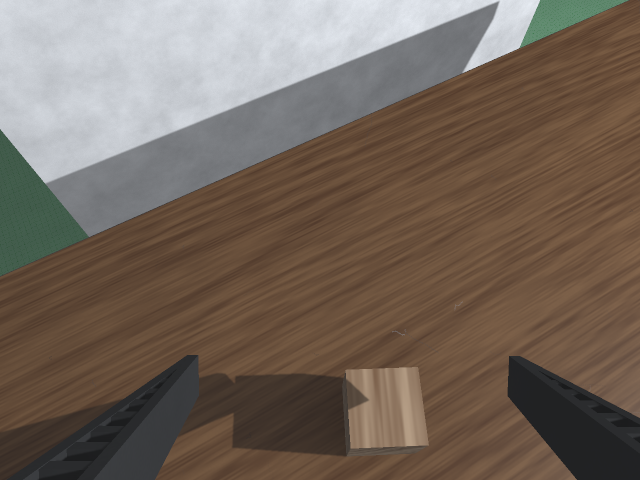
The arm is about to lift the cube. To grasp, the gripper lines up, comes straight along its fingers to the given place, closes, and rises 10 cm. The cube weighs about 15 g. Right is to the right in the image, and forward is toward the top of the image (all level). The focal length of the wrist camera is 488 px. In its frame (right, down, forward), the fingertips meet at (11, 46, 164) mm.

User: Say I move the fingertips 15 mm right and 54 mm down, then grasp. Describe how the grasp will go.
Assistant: It's held firmly, and lifts cleanly.
